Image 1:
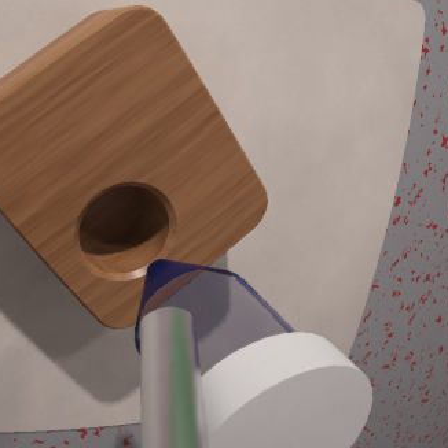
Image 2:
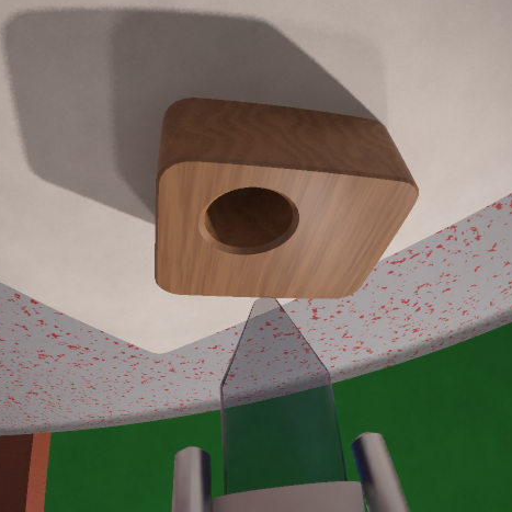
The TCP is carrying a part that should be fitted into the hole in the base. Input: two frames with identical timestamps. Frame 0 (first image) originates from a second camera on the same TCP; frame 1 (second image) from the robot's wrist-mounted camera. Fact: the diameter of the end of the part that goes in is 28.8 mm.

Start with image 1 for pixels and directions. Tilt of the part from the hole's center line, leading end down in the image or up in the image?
Up
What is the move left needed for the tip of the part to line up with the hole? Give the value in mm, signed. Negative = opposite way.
-1.4
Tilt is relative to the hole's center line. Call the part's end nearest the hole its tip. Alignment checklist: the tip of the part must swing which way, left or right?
left
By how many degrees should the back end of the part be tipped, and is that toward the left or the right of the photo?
3°, toward the right.
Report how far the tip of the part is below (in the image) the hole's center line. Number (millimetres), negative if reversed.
-1.8
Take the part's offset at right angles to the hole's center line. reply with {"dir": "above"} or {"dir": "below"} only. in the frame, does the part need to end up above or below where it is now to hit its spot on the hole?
{"dir": "below"}
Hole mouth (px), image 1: (127, 233)
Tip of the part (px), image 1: (159, 270)
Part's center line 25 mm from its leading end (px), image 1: (195, 322)
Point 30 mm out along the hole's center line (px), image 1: (162, 273)
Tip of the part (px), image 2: (265, 303)
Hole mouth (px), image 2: (249, 223)
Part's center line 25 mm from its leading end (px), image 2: (274, 381)
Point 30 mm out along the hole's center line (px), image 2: (257, 299)
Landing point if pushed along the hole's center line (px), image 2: (255, 223)
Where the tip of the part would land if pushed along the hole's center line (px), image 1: (122, 228)
